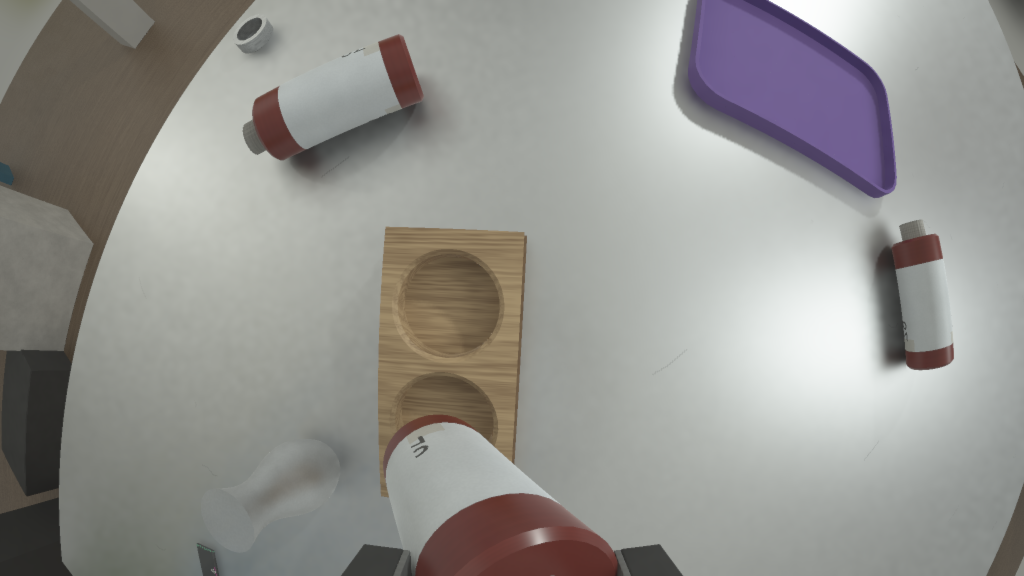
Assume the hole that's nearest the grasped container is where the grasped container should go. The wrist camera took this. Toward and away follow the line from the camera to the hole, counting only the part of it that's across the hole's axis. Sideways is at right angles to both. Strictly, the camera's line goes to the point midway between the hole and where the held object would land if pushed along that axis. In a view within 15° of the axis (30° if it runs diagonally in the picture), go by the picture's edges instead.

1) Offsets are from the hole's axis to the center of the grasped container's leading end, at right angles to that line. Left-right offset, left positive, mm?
-4.1 mm
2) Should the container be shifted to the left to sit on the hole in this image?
Yes
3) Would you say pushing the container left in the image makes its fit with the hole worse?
No
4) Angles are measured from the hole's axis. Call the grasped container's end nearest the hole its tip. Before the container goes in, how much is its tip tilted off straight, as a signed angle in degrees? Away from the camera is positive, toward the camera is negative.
+12°
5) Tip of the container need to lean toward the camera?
Yes
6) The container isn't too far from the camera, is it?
Yes, it is.
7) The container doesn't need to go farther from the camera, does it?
No, it doesn't.
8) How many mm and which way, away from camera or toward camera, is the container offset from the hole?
6.9 mm away from the camera.
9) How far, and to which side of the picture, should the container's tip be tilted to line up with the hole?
19° to the right
